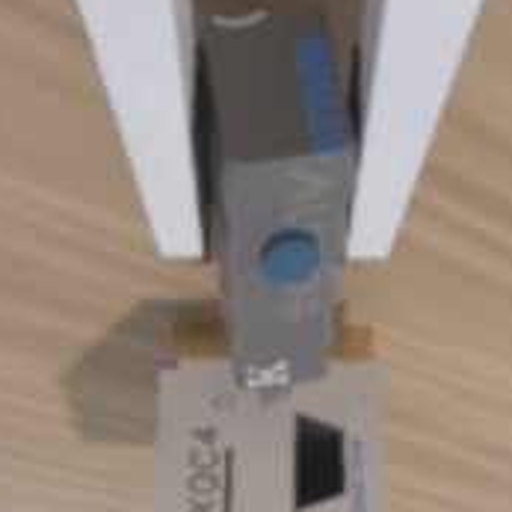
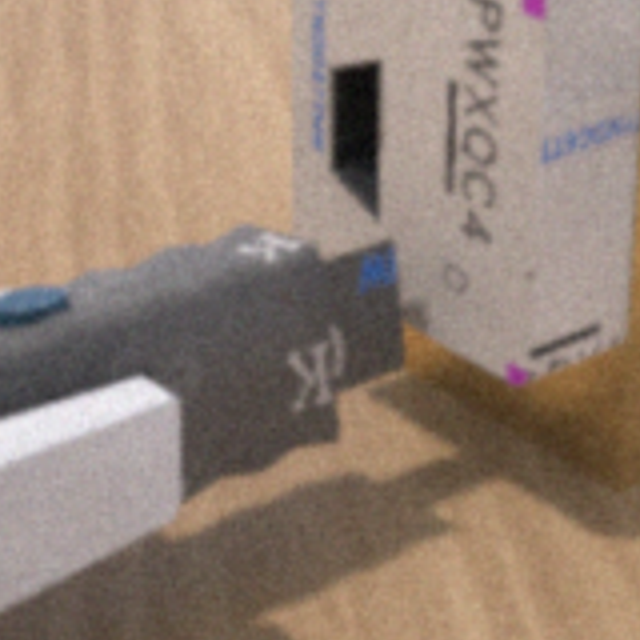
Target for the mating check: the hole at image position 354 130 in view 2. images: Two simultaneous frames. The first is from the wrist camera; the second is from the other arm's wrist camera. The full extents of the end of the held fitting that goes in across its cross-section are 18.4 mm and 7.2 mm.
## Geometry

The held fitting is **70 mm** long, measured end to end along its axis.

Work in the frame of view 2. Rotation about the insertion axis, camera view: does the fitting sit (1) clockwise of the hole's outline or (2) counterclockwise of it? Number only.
2

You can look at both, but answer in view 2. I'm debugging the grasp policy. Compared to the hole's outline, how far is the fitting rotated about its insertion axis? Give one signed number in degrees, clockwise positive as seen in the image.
-10.3°
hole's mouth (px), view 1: (319, 461)
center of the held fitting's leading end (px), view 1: (271, 370)
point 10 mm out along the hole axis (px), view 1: (322, 440)
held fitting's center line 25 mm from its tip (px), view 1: (272, 297)
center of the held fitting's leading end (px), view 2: (384, 297)
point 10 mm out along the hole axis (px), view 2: (296, 147)
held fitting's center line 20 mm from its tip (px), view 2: (265, 339)
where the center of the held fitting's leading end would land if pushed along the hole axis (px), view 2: (402, 291)
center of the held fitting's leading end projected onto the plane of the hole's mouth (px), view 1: (271, 378)
